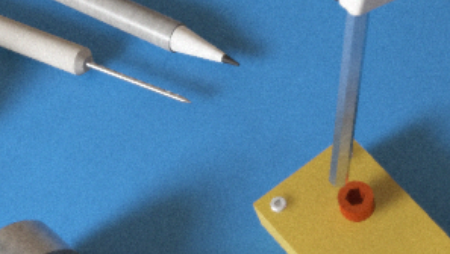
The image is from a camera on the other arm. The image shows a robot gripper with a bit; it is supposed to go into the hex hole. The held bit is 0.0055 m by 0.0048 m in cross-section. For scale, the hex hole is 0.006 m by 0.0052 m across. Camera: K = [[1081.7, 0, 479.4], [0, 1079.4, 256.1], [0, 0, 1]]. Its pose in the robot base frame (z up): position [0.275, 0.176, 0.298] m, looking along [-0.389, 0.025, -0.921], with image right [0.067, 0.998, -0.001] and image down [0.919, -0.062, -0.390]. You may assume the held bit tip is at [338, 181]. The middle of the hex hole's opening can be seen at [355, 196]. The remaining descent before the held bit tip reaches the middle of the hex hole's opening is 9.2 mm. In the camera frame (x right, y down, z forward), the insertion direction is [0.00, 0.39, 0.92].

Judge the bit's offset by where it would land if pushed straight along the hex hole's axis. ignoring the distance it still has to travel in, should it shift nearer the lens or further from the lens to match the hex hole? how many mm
nearer the lens, 1.3 mm
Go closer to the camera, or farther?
Closer.
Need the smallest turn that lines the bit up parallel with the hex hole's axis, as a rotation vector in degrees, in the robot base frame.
[11, 14, 0]
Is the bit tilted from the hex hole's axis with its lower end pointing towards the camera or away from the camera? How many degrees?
Towards, 11°
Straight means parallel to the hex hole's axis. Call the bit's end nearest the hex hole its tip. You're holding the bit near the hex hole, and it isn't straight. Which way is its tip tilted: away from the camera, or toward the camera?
toward
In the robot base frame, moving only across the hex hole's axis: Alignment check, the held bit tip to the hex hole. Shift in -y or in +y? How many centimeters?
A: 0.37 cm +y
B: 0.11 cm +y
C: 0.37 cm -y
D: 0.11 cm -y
A
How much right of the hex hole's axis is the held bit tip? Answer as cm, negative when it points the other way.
-0.35
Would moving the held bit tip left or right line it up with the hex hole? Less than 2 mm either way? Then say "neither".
Right
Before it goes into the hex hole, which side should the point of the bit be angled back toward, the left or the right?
It should be angled back toward the right.
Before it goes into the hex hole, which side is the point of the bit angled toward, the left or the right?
It's angled toward the left.
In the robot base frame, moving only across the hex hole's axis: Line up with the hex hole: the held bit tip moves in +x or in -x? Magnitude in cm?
+x, 0.05 cm
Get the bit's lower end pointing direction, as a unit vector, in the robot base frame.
[0.23, -0.20, -0.95]
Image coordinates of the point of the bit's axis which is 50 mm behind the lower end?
[354, 46]
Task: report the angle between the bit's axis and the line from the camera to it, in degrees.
41°
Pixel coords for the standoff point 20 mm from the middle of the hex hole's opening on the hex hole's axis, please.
[347, 163]
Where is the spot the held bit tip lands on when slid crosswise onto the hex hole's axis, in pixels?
[351, 182]
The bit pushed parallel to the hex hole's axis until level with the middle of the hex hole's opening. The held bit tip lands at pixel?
[342, 195]
